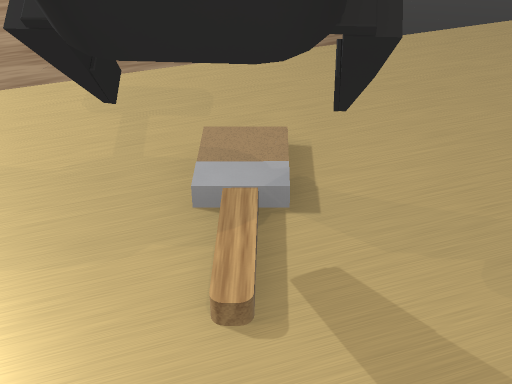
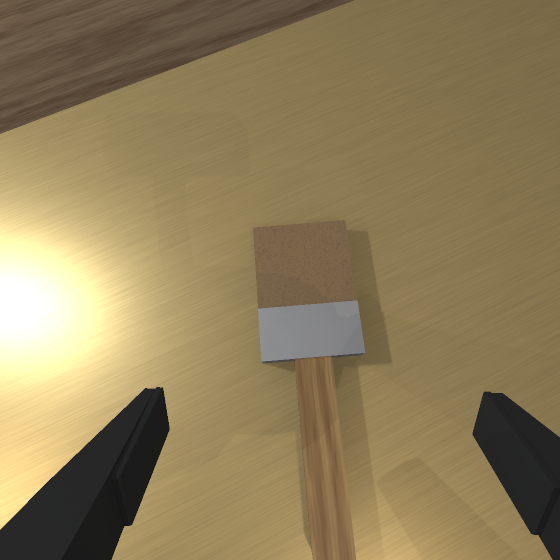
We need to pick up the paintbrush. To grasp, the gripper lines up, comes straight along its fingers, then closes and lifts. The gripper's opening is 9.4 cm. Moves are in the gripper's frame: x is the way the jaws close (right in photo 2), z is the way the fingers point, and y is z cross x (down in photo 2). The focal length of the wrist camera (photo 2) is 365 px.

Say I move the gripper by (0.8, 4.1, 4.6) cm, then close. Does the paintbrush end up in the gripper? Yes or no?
Yes

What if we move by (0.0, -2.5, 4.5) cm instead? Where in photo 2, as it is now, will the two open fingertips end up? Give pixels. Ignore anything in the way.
(194, 277) and (435, 279)

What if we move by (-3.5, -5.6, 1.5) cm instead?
(38, 215) and (368, 216)

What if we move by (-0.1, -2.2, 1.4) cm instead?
(167, 324) and (466, 327)

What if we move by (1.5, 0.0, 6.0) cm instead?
(239, 315) and (447, 317)

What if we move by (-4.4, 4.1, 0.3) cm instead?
(64, 487) and (324, 492)

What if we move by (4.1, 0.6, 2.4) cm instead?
(297, 375) and (554, 378)
